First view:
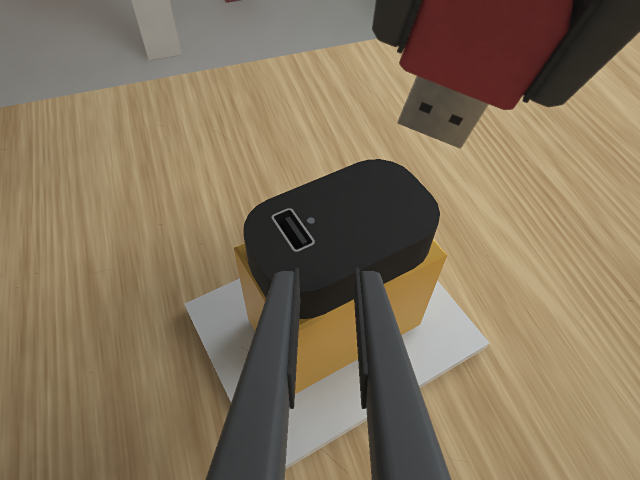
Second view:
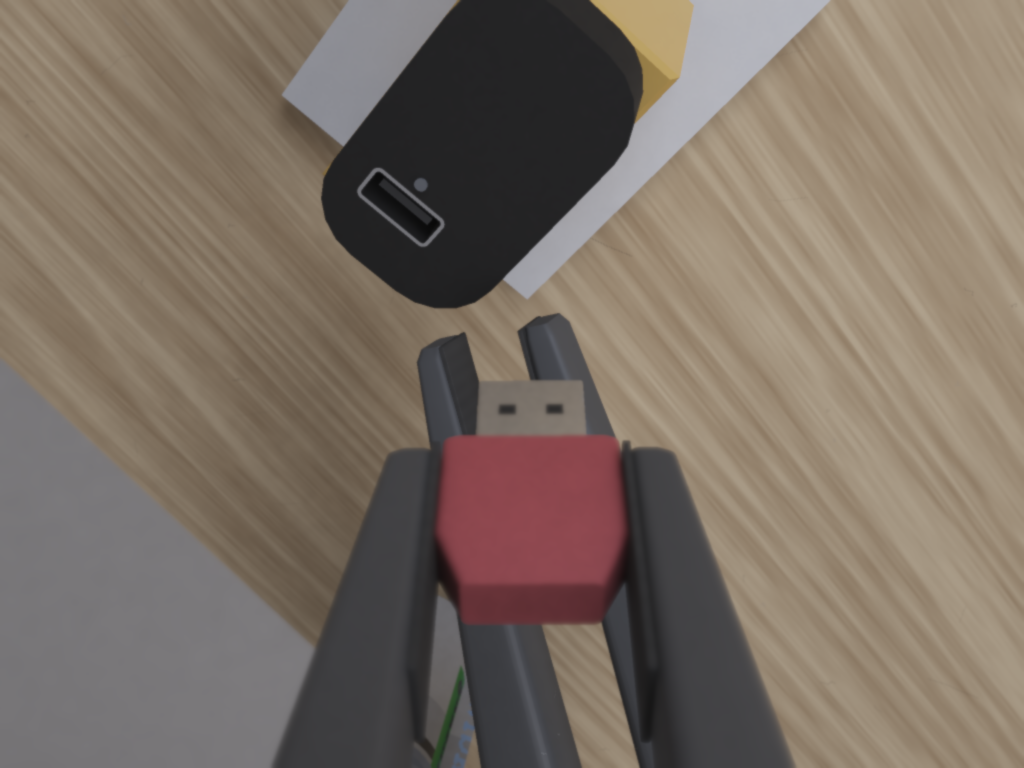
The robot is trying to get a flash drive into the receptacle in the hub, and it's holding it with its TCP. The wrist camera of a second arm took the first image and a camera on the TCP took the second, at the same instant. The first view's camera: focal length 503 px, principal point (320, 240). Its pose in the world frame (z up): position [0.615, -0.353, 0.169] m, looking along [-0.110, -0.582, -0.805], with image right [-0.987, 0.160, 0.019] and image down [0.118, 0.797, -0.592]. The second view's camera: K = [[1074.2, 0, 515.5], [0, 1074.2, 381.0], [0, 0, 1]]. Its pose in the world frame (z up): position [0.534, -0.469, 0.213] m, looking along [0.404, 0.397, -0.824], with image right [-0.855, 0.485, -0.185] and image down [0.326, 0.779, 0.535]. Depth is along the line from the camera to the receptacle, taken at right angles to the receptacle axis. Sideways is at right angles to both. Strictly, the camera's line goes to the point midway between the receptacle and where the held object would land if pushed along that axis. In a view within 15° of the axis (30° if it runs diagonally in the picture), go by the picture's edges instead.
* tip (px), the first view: (431, 128)
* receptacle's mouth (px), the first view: (292, 229)
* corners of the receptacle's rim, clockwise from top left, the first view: (272, 216), (290, 209), (313, 242), (295, 250)
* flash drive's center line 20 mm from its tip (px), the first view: (481, 32)
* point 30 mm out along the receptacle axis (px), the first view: (289, 143)
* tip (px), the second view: (530, 394)
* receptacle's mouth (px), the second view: (401, 207)
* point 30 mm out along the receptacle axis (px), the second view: (338, 299)
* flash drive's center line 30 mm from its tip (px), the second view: (531, 584)
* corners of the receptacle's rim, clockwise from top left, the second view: (378, 169), (442, 223), (423, 244), (359, 192)
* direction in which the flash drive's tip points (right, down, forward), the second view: [0.01, -0.59, 0.81]
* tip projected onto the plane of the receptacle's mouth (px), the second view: (582, 233)
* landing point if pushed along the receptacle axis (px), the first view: (395, 267)
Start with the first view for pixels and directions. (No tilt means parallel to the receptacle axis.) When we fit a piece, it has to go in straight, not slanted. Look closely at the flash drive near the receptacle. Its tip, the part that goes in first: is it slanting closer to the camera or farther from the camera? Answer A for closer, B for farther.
B
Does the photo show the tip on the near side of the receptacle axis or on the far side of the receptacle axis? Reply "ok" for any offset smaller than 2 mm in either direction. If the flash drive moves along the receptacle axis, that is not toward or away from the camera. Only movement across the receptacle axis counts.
near side
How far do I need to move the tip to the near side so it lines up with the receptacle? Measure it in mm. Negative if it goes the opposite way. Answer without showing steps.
-8.9
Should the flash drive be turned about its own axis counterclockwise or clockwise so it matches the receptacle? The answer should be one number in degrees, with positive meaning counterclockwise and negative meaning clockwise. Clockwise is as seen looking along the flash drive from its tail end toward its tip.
-39.9
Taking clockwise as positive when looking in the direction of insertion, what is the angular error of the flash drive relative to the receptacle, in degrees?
-39.9°
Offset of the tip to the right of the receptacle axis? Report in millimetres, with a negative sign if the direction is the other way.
26.9
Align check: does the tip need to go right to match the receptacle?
no
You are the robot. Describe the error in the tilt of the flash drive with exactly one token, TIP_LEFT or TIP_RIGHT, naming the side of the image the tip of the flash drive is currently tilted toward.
TIP_LEFT
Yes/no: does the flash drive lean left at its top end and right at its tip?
no
